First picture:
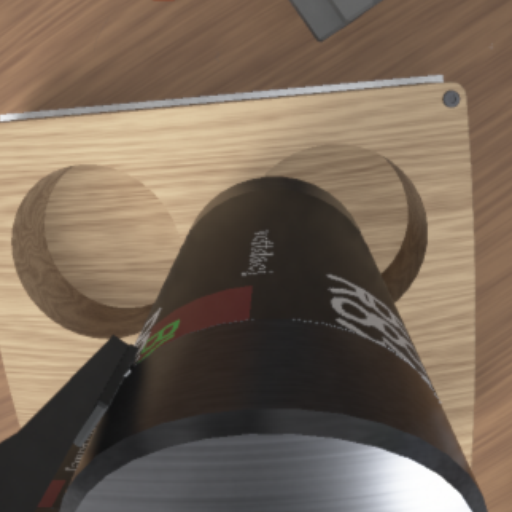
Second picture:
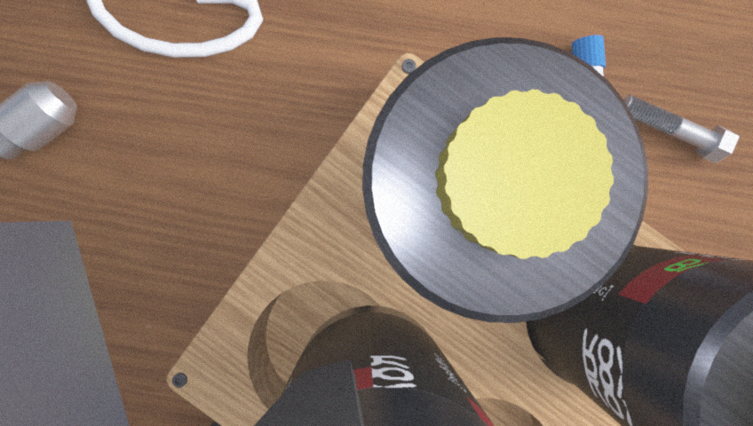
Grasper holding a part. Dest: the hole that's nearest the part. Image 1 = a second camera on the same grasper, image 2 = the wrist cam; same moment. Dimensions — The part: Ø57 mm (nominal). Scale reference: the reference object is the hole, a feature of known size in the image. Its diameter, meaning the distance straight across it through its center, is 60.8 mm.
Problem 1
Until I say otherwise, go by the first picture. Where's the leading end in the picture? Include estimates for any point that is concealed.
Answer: (274, 263)
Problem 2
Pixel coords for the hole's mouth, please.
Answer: (334, 239)
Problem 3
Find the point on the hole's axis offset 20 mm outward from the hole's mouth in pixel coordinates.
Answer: (341, 257)
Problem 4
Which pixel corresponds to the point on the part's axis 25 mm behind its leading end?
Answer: (274, 295)
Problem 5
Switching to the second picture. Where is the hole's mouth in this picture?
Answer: (323, 357)
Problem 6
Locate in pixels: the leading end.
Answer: (371, 378)
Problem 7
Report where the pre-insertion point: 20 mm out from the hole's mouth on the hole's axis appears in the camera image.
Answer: (317, 375)
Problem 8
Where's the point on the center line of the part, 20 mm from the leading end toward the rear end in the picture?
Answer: (372, 396)
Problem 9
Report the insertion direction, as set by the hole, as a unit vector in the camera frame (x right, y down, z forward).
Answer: [0.00, 0.00, 1.00]
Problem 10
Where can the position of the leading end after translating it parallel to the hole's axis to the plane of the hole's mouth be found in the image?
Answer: (371, 375)
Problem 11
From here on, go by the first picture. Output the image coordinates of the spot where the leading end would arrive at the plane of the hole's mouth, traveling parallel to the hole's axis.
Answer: (274, 260)
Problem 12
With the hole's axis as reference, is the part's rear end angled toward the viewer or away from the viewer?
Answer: away
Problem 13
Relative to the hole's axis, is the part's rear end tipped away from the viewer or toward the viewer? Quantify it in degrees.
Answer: 4° away
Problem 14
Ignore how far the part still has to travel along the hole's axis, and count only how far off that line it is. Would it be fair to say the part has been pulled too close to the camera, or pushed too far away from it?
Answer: pushed
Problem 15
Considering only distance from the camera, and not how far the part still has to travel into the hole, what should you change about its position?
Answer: Move it closer to the camera
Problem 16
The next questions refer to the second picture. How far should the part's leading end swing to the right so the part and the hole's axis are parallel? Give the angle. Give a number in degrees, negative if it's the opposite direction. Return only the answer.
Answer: 1
